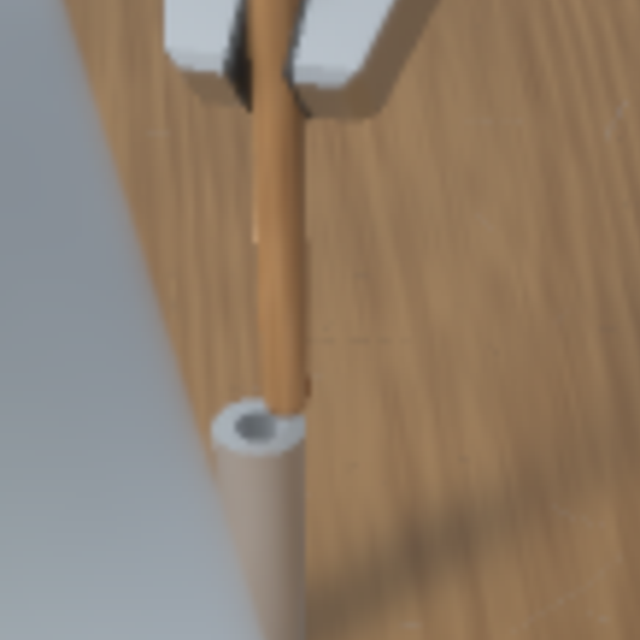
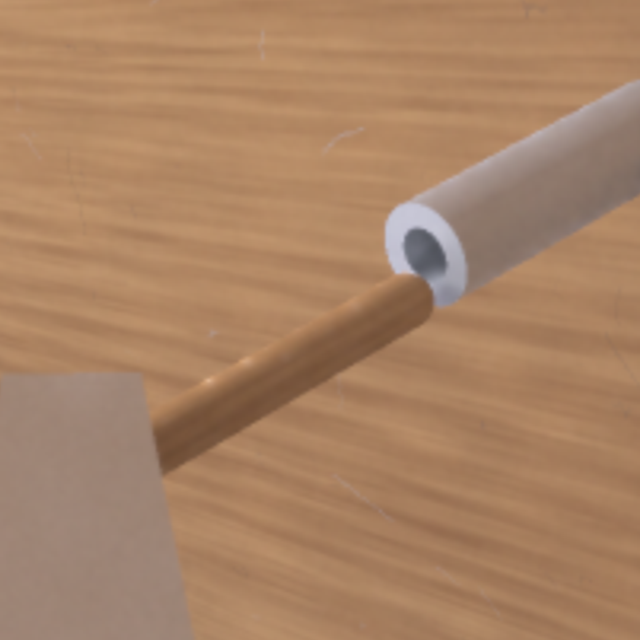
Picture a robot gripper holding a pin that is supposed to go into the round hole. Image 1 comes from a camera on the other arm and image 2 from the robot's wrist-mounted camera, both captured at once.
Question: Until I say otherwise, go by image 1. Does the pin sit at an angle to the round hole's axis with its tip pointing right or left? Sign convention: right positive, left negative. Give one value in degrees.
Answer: 1

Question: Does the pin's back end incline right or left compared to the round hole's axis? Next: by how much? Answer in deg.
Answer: Left, 1°

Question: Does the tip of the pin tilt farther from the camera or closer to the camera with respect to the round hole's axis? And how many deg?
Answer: Closer, 3°

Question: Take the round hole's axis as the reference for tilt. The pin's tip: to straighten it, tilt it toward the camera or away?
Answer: Away, by 3°.

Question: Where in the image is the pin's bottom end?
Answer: (286, 413)

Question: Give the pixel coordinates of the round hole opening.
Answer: (259, 426)

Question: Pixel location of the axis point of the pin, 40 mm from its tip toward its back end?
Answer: (276, 53)

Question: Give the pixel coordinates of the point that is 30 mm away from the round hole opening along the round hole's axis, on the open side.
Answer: (258, 169)

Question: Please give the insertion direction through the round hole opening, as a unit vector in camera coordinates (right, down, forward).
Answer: [0.05, 0.76, 0.64]

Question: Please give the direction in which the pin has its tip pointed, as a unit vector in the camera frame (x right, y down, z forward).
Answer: [0.08, 0.79, 0.61]

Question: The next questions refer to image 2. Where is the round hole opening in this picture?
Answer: (424, 255)

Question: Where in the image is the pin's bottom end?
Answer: (424, 290)

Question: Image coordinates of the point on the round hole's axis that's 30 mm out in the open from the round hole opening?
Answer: (156, 404)

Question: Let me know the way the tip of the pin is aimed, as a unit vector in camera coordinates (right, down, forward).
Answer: [0.75, -0.43, 0.49]

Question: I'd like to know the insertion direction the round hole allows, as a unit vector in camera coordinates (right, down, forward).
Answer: [0.77, -0.45, 0.45]

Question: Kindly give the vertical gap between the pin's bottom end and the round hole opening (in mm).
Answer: 1.2 mm

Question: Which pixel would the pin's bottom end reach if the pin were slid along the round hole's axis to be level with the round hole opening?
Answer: (433, 285)

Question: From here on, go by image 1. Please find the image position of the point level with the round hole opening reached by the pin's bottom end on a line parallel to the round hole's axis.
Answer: (286, 423)
